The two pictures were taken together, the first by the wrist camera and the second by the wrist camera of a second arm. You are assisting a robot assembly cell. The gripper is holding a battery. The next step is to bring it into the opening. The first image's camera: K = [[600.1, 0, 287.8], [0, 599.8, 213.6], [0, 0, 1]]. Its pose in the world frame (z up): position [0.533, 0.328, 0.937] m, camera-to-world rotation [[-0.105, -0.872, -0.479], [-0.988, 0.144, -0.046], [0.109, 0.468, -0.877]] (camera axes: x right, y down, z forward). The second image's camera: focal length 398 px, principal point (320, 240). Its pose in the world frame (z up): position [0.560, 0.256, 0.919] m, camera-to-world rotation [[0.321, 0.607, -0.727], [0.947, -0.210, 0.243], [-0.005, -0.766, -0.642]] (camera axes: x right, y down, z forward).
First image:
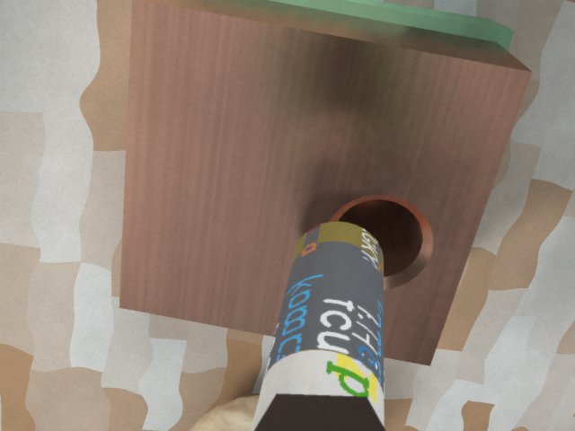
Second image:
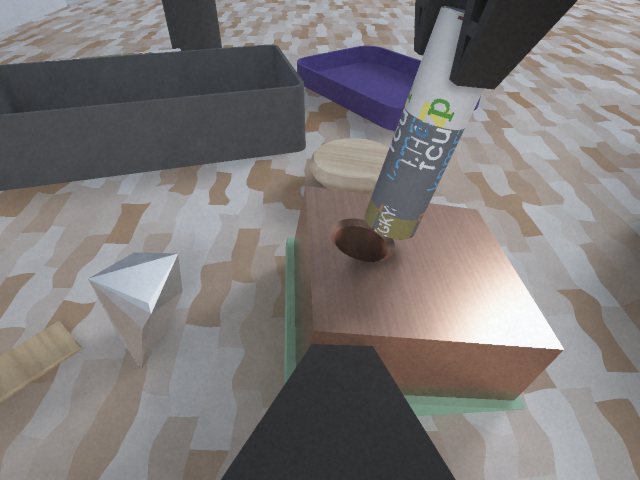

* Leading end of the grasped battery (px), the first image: (338, 259)
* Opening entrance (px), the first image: (377, 244)
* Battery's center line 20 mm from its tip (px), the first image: (331, 319)
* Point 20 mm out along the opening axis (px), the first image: (382, 296)
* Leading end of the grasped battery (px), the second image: (389, 223)
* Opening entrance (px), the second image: (362, 238)
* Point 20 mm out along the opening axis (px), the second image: (379, 191)
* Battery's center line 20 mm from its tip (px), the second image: (410, 173)
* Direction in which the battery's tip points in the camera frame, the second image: [-0.23, 0.78, 0.58]
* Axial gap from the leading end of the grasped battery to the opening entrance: 6.6 mm
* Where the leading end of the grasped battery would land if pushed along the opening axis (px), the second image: (384, 238)
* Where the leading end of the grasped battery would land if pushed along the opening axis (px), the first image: (339, 244)

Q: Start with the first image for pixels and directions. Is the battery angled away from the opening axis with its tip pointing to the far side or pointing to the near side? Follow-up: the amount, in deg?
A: Near side, 1 degree

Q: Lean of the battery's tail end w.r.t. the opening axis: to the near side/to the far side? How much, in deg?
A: Far side, 1 degree

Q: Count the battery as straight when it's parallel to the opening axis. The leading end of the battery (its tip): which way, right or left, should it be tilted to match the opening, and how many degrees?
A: Left, 3°

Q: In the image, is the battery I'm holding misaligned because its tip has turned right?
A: Yes

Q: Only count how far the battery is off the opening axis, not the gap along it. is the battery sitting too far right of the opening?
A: no

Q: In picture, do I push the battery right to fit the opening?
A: Yes

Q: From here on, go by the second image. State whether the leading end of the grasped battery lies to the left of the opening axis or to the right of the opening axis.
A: Right
